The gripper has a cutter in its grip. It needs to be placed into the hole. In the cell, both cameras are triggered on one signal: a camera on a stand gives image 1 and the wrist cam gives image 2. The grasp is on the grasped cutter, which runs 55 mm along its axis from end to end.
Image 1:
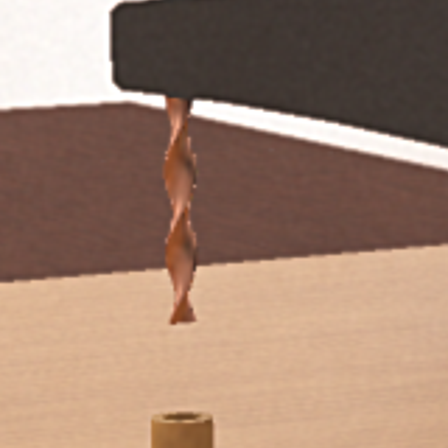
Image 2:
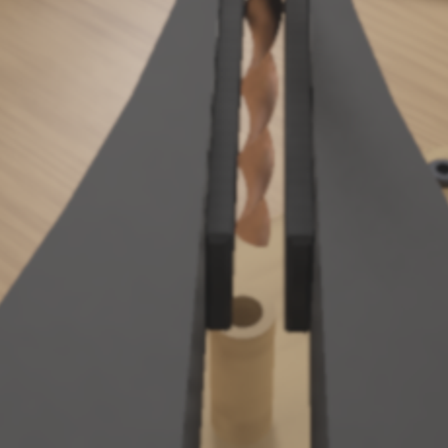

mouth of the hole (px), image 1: [181, 417]
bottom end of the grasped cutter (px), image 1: [182, 322]
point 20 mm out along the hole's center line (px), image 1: [177, 228]
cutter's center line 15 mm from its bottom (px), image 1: [180, 179]
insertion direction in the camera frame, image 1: [0.03, 0.97, 0.23]
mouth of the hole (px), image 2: [242, 311]
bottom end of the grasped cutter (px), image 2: [252, 239]
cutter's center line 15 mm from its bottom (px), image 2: [258, 119]
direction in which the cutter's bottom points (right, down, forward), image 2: [-0.03, 0.86, 0.50]
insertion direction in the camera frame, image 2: [-0.01, 0.86, 0.50]
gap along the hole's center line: 10 mm
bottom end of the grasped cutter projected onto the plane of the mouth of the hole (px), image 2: [251, 310]
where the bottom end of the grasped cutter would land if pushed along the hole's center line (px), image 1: [185, 415]
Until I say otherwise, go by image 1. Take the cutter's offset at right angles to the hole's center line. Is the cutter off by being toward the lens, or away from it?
Away from the lens, 1 mm.
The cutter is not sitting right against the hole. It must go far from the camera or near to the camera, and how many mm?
Near to the camera, by 1 mm.
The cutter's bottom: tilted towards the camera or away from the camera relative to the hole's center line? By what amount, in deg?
1° towards
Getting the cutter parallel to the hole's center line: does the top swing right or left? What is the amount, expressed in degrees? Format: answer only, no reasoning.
1° left
